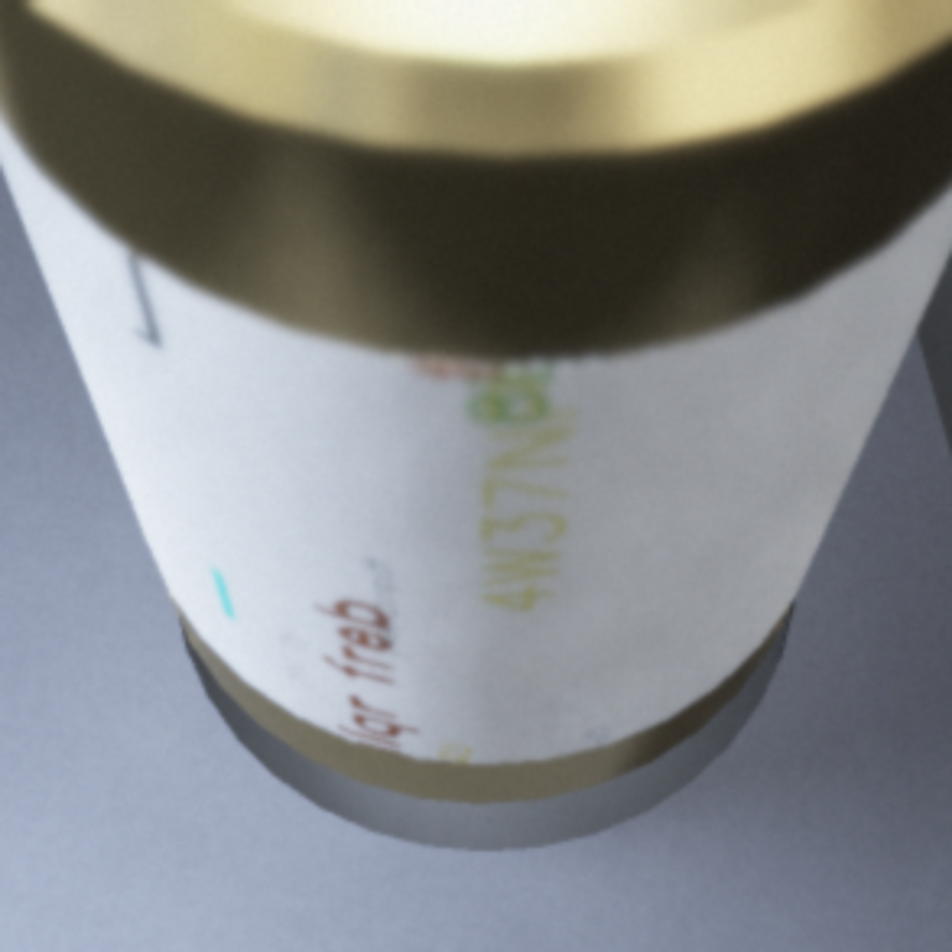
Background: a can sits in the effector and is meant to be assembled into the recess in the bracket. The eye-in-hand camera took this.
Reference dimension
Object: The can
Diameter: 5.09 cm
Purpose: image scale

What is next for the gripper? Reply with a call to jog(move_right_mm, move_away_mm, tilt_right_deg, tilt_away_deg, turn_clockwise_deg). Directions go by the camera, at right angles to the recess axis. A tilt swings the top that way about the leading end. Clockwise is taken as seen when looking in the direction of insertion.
jog(0.4, 0.0, 0, 0, 0)
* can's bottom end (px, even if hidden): (481, 509)
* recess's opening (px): (485, 554)
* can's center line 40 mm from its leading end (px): (491, 143)
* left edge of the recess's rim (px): (174, 544)
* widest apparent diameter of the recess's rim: 621 px
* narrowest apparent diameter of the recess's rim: 558 px
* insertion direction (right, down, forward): [-0.02, 0.27, 0.96]
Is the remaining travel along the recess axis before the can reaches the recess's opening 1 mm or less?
no
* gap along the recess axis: 7.5 mm
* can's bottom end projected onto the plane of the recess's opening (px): (480, 554)
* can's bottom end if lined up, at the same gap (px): (487, 509)
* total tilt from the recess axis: 0.0°
